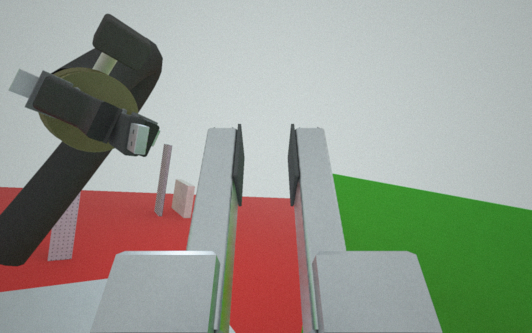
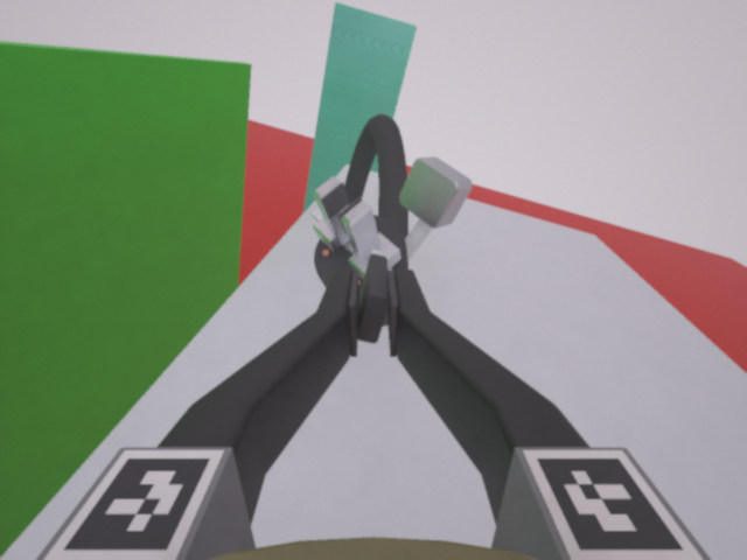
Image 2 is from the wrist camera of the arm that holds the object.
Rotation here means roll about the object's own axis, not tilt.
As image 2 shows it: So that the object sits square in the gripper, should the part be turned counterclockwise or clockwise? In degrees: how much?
Counterclockwise, 14°
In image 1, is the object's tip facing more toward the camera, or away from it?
Toward
